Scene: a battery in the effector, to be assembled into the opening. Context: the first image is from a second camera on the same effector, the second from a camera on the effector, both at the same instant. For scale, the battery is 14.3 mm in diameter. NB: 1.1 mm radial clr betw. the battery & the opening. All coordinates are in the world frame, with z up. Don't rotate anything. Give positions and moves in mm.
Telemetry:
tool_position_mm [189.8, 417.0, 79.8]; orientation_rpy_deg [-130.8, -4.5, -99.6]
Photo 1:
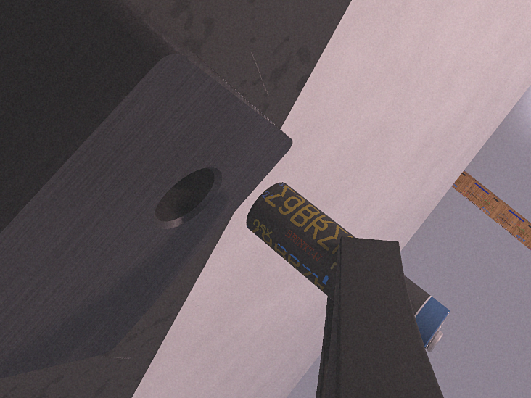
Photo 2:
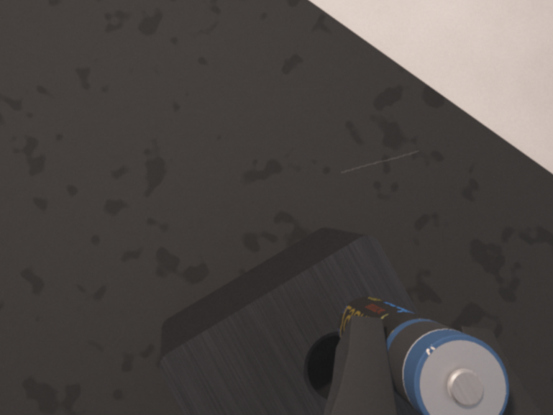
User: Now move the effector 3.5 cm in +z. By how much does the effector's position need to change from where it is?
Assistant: [0.0, 0.0, 35.0]
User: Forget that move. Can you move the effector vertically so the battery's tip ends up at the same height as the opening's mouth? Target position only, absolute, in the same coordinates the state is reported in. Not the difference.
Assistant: [189.8, 417.0, 67.4]
